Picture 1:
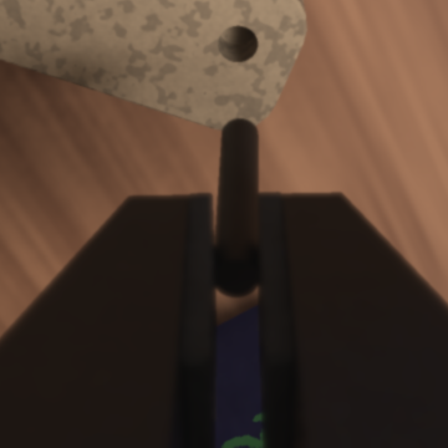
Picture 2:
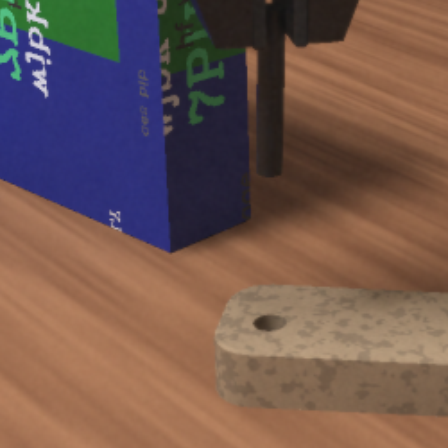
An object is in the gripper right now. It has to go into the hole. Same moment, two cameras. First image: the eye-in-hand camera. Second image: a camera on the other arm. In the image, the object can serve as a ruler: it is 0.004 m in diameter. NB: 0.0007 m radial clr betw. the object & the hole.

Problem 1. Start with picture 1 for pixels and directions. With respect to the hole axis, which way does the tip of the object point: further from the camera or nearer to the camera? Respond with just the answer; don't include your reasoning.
Further
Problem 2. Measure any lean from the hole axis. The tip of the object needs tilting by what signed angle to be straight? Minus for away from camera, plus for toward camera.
+2°
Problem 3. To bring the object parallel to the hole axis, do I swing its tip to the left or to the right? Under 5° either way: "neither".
neither
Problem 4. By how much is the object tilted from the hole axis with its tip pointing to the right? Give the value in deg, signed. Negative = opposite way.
1
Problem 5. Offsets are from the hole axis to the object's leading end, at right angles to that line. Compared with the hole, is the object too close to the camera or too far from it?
Too close
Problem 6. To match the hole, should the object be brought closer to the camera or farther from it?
Farther
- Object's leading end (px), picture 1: (239, 134)
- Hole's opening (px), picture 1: (238, 44)
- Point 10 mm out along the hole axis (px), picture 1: (238, 78)
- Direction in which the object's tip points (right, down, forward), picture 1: [0.01, -0.48, 0.88]
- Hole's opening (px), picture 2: (269, 322)
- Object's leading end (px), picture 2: (269, 171)
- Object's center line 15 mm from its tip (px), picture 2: (270, 79)
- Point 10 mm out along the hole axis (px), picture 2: (268, 267)
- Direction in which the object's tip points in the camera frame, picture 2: [-0.09, 0.91, 0.41]
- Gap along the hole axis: 2.73 cm
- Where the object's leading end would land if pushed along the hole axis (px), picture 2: (272, 328)
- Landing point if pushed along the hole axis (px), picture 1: (237, 31)
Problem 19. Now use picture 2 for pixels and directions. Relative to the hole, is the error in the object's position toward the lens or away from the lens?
Toward the lens
